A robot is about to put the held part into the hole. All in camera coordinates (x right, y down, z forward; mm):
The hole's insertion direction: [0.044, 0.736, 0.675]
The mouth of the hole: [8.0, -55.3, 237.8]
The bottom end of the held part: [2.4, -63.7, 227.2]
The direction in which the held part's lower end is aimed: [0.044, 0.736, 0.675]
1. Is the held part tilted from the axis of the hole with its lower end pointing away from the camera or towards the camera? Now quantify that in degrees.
0 deg
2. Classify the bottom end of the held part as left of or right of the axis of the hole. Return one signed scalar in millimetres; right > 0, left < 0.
-5.0
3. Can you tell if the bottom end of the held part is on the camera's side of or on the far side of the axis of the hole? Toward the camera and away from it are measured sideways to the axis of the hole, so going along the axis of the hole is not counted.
Camera's side
